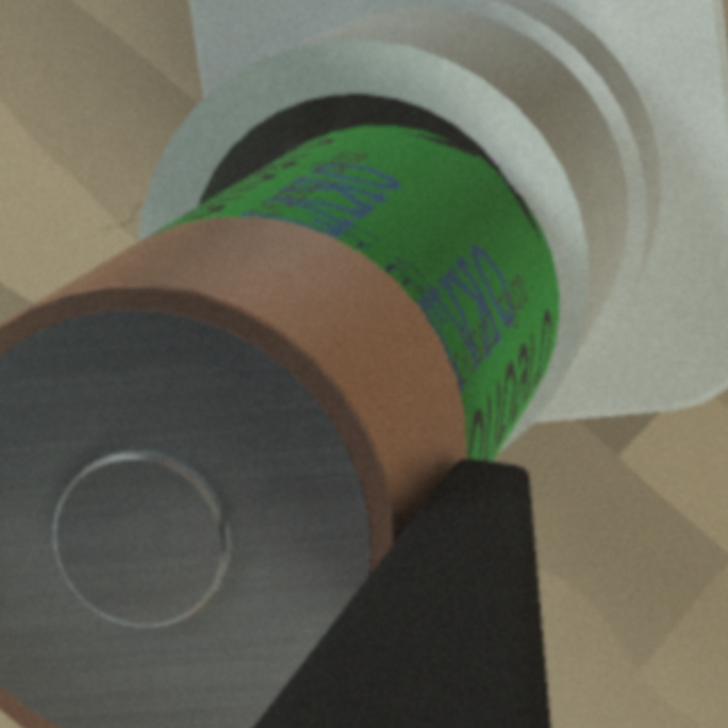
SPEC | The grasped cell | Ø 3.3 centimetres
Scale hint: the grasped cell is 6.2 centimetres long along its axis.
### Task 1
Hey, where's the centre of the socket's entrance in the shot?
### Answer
(360, 268)
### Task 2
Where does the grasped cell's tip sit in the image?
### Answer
(387, 298)
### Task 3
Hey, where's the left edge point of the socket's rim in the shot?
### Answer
(189, 264)
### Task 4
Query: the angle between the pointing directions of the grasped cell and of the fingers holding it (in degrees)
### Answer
2°
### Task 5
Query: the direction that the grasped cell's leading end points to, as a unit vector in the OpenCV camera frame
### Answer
[0.12, -0.12, 0.99]
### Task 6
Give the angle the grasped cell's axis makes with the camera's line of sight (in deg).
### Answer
21°
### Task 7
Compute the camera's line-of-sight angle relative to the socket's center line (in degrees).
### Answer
20°
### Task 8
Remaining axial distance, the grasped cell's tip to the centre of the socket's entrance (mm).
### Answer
3 mm
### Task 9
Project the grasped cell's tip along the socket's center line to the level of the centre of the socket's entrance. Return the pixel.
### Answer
(394, 291)
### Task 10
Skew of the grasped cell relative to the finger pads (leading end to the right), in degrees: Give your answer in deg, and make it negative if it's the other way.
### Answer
0
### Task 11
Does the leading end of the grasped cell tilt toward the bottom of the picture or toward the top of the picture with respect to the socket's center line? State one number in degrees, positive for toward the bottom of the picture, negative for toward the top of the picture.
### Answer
0
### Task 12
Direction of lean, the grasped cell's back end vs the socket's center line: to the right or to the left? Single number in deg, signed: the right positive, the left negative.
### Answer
0
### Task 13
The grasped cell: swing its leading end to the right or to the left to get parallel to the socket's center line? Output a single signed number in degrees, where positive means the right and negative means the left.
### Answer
0
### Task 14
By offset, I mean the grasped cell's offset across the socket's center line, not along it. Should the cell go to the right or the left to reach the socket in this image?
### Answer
The left
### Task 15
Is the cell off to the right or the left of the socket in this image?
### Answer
The right
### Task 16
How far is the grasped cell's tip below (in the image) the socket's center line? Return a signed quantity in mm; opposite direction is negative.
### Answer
+2
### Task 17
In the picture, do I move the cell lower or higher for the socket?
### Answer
Move it higher in the picture.
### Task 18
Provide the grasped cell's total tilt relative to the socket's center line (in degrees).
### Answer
0°
